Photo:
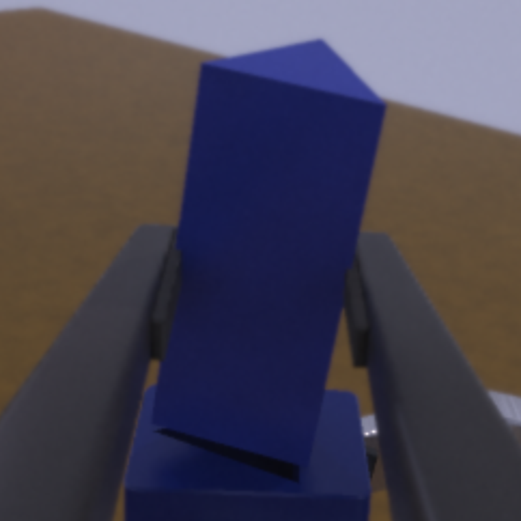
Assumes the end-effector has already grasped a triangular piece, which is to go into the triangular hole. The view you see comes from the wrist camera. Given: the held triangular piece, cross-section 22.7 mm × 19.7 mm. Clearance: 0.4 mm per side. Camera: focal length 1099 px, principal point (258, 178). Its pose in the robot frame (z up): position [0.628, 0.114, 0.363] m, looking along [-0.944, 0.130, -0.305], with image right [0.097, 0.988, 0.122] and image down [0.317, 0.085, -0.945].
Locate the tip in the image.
(240, 418)

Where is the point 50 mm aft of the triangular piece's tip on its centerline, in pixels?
(298, 96)

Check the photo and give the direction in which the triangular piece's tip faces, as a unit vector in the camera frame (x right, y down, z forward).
[-0.15, 0.89, 0.42]

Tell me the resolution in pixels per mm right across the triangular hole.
6.9

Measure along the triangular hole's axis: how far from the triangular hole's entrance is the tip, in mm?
2.5 mm

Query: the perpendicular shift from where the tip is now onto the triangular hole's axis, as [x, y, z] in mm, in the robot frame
[0.4, 1.4, 0.1]

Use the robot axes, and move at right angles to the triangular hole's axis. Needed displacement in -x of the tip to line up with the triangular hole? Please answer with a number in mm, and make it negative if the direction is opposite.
-0.4

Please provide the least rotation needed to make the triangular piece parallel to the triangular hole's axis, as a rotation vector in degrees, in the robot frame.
[6, -9, -1]

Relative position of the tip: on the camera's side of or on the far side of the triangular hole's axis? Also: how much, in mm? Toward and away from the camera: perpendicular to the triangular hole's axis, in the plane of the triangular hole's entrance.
far side, 0.2 mm

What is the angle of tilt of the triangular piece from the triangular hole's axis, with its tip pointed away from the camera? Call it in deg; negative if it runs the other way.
+8

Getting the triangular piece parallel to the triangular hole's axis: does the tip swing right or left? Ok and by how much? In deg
right, 7 deg

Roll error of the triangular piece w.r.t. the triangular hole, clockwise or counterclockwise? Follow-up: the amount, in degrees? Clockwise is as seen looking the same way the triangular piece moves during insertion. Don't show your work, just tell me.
counterclockwise, 18 deg

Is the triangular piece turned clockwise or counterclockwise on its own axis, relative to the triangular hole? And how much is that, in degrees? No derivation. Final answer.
counterclockwise, 18 deg

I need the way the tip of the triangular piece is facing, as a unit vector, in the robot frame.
[-0.13, -0.02, -0.99]

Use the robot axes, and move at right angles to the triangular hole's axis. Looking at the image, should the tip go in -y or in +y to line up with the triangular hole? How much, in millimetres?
+y, 1.4 mm
